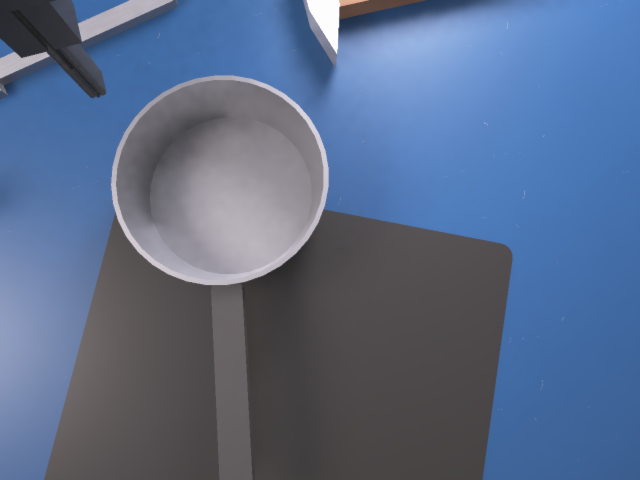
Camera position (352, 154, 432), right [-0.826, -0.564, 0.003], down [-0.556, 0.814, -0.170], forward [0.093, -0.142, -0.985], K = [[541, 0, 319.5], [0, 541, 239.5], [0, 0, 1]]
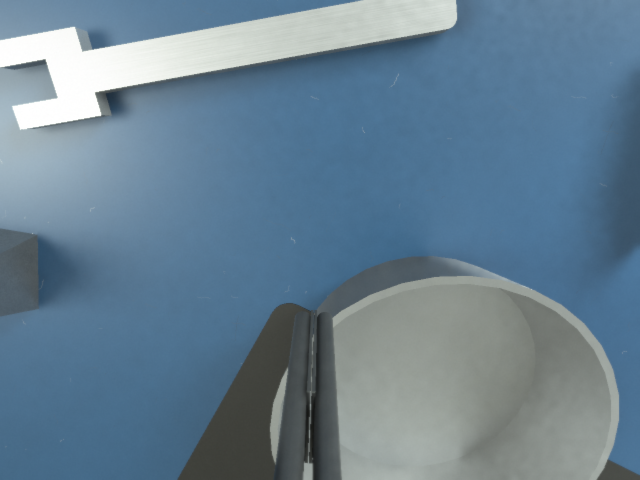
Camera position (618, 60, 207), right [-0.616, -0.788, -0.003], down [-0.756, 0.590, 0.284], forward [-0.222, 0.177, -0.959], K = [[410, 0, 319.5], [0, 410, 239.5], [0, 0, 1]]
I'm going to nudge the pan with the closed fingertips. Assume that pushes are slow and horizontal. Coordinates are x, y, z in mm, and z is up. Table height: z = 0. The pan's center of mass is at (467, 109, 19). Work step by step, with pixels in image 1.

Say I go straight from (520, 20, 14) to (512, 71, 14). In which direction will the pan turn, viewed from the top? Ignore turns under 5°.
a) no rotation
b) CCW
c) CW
Center of mass: (228, 201)
Path: (241, 80) to (213, 134)
Looking along the push, its line passes 38 mm right of the center of mass.
Pushing on the right turns it counterclockwise.
Answer: b
